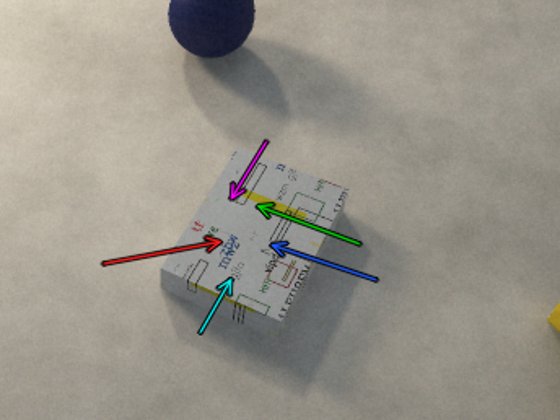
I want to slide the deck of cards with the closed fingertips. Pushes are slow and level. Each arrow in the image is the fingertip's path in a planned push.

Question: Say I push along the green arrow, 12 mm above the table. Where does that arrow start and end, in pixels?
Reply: From (359, 243) to (258, 206)

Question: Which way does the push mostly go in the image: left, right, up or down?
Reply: left

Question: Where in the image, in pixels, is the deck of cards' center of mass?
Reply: (256, 238)

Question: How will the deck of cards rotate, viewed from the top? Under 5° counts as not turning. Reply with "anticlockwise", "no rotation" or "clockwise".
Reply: anticlockwise
